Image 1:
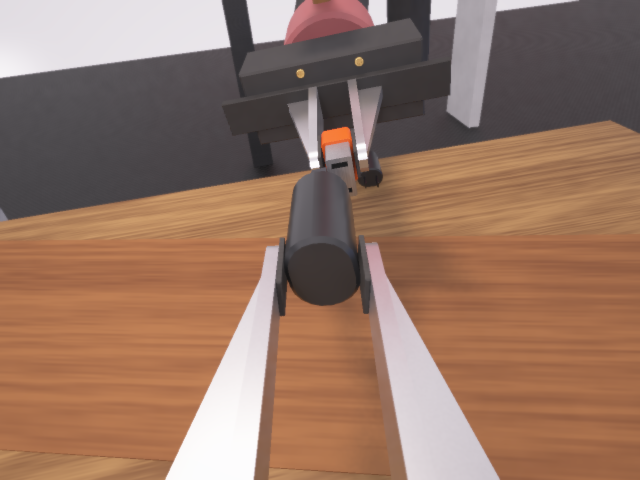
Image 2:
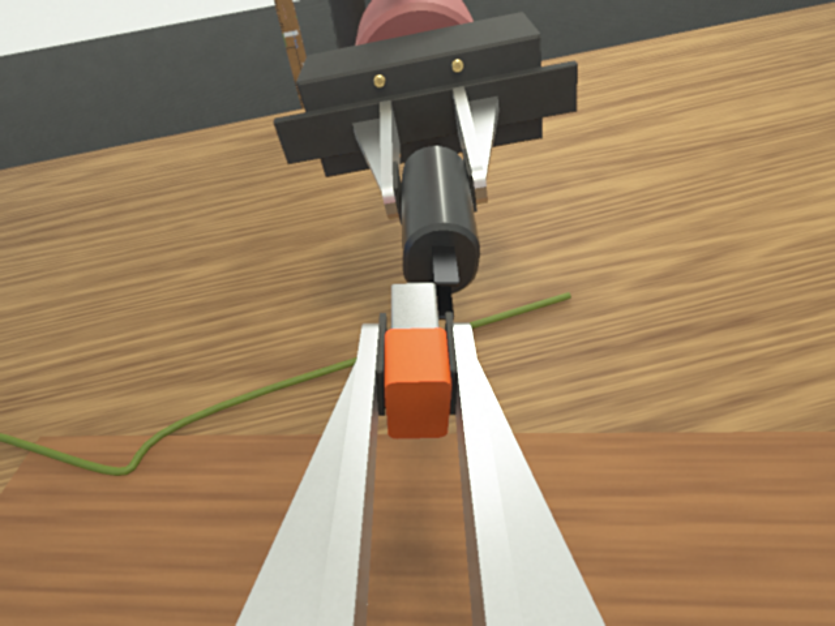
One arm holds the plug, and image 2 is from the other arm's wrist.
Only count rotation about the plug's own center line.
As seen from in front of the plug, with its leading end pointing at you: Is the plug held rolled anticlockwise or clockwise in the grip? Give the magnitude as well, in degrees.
clockwise, 12 degrees

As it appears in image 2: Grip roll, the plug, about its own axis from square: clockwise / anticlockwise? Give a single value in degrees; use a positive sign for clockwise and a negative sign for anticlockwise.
12

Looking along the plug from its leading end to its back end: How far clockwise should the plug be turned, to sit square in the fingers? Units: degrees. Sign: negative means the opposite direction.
-12
